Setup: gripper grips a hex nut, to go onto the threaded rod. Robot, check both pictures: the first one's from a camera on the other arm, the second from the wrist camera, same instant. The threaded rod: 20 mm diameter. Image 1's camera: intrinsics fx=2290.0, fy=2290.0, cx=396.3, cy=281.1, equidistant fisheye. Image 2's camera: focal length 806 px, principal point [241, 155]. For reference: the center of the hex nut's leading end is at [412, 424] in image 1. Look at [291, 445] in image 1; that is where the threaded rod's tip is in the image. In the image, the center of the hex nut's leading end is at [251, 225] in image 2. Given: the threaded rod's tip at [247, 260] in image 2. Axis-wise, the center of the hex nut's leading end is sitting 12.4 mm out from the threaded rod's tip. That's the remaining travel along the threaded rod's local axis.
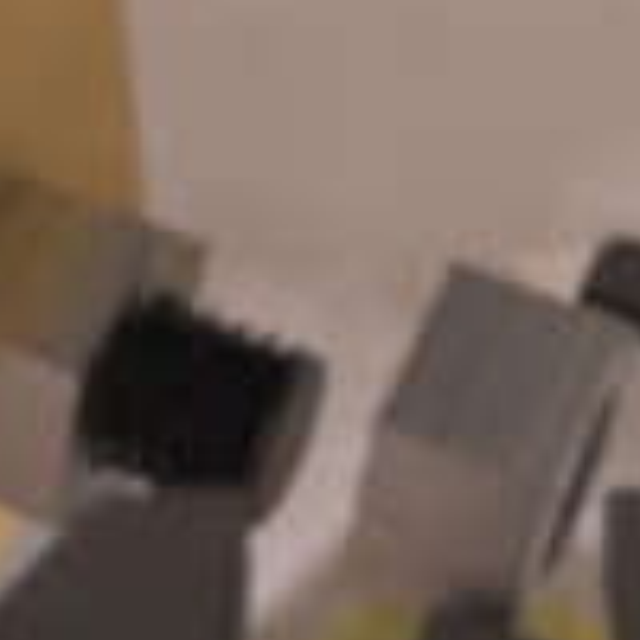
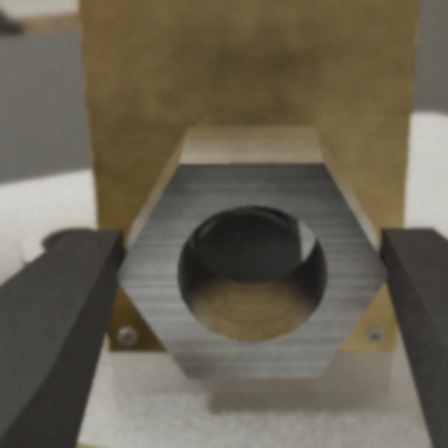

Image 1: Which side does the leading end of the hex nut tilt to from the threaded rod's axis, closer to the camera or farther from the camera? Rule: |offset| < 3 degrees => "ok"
ok

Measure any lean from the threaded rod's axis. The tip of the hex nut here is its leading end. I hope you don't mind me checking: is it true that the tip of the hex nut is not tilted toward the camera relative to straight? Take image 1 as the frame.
Yes

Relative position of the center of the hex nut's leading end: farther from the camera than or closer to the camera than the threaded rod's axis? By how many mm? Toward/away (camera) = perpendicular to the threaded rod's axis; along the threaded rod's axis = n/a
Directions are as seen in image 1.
11 mm closer
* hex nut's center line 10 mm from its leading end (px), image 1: [509, 461]
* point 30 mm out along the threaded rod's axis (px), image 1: [568, 554]
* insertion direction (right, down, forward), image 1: [-0.92, -0.35, 0.18]
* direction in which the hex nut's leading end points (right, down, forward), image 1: [-0.92, -0.33, 0.21]
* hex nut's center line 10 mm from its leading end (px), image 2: [252, 253]
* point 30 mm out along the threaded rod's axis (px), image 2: [247, 362]
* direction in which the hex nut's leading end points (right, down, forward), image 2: [0.01, -0.32, 0.95]
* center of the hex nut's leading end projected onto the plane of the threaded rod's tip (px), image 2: [251, 193]
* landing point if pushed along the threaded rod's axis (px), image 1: [294, 378]

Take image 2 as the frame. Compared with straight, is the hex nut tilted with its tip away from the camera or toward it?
It's tilted with its tip away from the camera.

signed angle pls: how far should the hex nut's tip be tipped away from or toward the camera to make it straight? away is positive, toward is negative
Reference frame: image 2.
-2°
